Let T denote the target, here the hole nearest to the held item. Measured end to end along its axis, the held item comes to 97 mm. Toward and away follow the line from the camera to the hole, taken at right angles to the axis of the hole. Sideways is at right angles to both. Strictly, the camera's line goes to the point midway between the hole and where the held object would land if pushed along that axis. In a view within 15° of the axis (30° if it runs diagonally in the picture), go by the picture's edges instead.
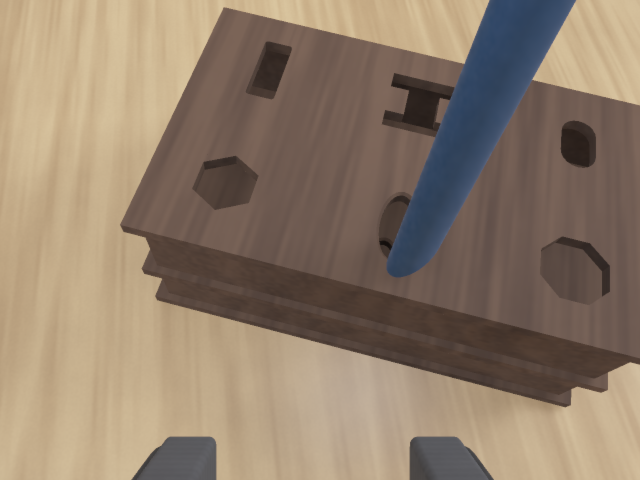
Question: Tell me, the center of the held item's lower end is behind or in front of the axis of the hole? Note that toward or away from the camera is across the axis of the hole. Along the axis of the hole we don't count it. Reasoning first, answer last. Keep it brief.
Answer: Tip at [414, 250], hole at [397, 225]
Gap along the axis ≈ 3.7 mm
Pushed straight in, it lands at [411, 257]
Its miss has a component of 23.5 px toward the viewer
Scale that way ≈ 3.76 px/mm
Offset = 23.5 / 3.76 = 6.2 mm
Answer: in front
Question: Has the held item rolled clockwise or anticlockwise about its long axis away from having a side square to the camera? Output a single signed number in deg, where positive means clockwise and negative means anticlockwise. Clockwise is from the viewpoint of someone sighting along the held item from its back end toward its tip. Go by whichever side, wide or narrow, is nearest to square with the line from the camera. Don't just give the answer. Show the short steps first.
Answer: Across its tip, its midline runs from [401, 238] to [428, 261]
Square to the camera, that would run from [398, 242] to [431, 257]
So it's rolled about 18° clockwise
Answer: 18
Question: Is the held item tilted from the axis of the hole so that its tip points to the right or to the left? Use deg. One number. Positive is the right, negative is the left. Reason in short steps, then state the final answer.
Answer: Tip at [414, 250]
50 mm back along its center line: [491, 88]
If it were straight, that would be at [496, 94]
The difference has a component of 6.8 px to the left
At about 7.14 px/mm, that's 6.8 / 7.14 = 1.0 mm
Its back end leans asin(1.0 / 50) = 1° that way, so its tip points to the right
Answer: 1
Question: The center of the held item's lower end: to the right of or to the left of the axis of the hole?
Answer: right
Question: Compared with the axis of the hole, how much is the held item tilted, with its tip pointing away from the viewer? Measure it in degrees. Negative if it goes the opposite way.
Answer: -1
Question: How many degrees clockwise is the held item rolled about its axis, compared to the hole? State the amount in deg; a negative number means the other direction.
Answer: 31
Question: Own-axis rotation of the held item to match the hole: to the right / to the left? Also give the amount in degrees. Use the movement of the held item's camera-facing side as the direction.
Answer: 31 degrees right
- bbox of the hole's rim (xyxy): [379, 194, 416, 258]
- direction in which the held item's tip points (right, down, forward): [-0.06, 0.48, 0.88]
